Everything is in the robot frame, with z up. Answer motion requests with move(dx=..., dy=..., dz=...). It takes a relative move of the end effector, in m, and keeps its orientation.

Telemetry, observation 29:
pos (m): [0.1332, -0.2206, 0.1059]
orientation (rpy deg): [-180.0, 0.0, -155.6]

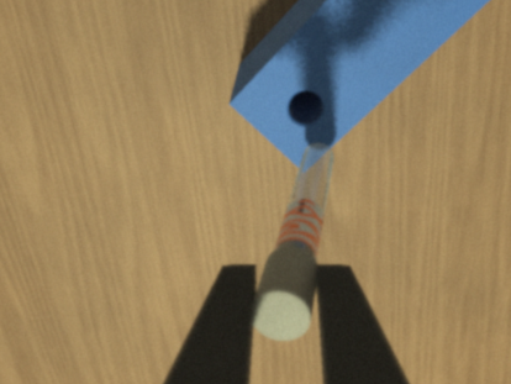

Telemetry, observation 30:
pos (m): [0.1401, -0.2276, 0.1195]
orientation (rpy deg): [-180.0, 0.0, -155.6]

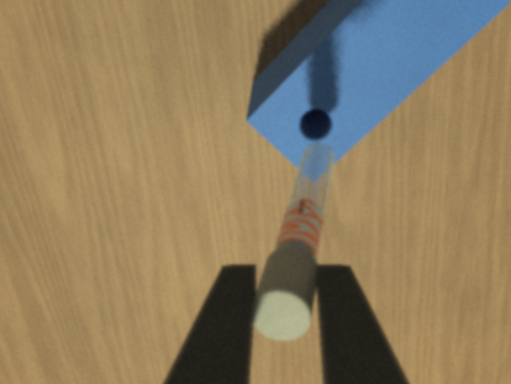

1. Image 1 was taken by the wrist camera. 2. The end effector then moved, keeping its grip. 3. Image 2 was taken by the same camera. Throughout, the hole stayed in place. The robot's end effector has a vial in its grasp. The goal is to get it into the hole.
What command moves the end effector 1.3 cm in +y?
move(dx=0.0000, dy=0.0130, dz=0.0000)
